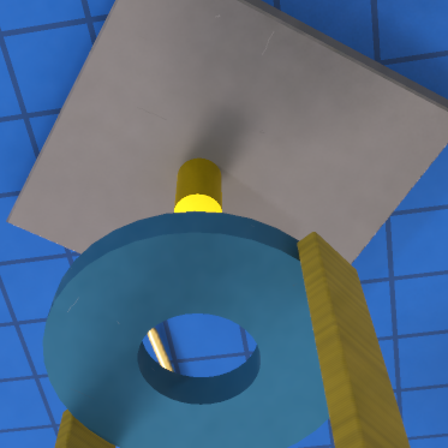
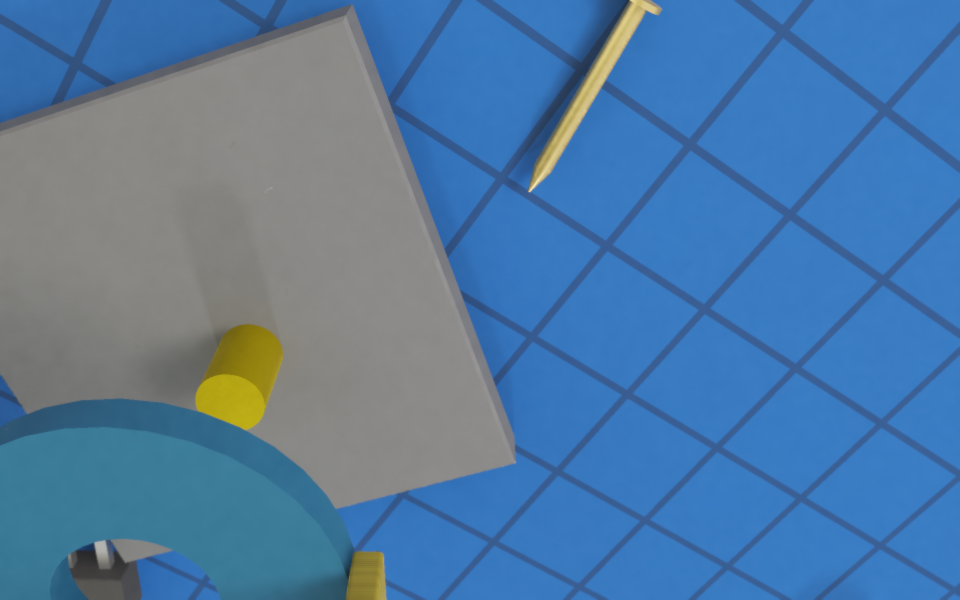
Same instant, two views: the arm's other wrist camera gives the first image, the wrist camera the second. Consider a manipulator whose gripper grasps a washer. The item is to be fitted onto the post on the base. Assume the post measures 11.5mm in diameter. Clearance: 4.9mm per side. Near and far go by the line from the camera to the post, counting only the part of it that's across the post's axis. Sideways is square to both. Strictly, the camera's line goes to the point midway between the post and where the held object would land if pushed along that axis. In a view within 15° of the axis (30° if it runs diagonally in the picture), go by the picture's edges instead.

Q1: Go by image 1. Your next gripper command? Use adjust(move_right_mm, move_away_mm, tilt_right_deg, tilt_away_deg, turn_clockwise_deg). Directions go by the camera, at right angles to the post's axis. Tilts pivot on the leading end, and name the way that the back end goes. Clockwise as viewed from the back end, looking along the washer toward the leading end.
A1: adjust(-1.1, 1.0, 0, 0, 0)
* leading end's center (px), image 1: (199, 334)
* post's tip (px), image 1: (198, 214)
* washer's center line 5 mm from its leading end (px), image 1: (199, 356)
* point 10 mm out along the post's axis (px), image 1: (197, 241)
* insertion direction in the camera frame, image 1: [0.02, -0.41, 0.91]
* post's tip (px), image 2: (230, 403)
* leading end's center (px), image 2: (151, 569)
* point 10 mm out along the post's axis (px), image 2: (215, 439)
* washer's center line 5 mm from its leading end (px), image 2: (139, 597)
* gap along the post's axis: 38.3 mm
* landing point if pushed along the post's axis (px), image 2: (221, 403)
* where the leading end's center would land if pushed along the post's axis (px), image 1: (202, 211)
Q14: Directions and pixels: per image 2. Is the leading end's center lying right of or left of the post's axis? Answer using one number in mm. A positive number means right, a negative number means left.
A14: -1.3
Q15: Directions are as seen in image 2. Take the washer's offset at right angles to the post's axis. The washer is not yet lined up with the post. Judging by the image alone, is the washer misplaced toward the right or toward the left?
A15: Toward the left
